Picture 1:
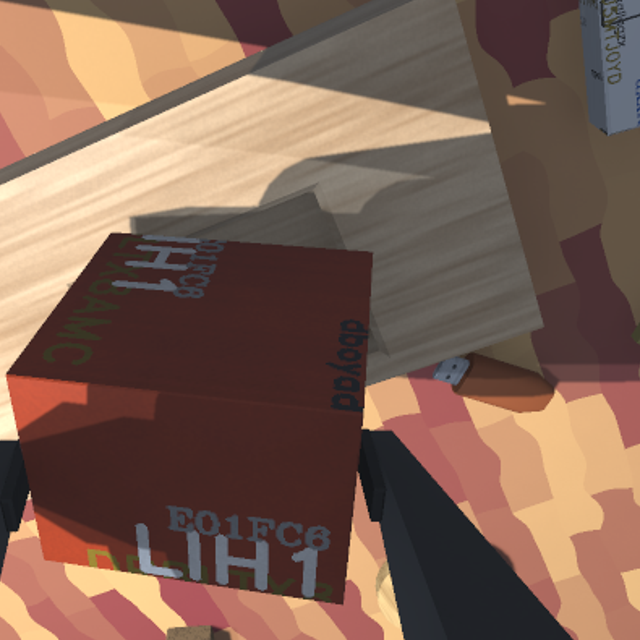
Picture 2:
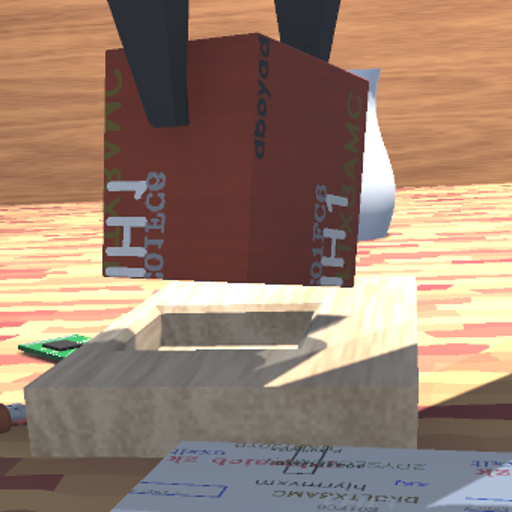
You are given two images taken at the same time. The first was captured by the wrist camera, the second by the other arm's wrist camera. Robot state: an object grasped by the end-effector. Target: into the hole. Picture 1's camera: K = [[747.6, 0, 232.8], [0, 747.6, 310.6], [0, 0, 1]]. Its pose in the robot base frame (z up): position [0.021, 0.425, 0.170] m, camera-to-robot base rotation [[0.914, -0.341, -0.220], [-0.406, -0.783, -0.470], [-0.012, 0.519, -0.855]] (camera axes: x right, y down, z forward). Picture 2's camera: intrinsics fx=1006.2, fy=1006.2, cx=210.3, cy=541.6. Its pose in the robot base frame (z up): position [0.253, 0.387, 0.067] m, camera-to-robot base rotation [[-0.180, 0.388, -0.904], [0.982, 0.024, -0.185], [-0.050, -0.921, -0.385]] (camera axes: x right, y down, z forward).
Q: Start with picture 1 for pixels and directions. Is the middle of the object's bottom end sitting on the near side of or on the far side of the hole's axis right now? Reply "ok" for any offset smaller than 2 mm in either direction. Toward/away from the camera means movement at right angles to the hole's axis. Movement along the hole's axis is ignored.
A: near side
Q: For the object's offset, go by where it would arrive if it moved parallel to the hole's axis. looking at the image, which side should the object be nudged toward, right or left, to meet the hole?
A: left
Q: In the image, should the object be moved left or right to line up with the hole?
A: Left
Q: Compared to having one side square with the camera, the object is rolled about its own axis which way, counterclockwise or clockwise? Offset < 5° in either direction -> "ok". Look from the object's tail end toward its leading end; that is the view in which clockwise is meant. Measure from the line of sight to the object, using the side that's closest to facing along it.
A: counterclockwise
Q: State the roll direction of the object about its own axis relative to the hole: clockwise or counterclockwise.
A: clockwise
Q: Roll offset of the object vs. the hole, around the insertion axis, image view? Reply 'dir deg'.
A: cw 24
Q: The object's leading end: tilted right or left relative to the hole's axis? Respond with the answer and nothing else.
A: right
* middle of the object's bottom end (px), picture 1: (239, 327)
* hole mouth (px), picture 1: (233, 322)
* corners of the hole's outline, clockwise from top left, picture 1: (77, 288), (313, 193), (380, 355), (166, 428)
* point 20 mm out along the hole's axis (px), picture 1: (232, 370)
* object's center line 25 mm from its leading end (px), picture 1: (216, 394)
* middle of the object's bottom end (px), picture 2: (233, 282)
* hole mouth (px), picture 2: (219, 324)
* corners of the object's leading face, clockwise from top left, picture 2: (102, 276), (246, 282), (354, 287), (223, 282)
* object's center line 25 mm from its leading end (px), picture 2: (237, 182)
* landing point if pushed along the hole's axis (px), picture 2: (235, 327)
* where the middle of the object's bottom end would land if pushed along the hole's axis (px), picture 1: (239, 300)
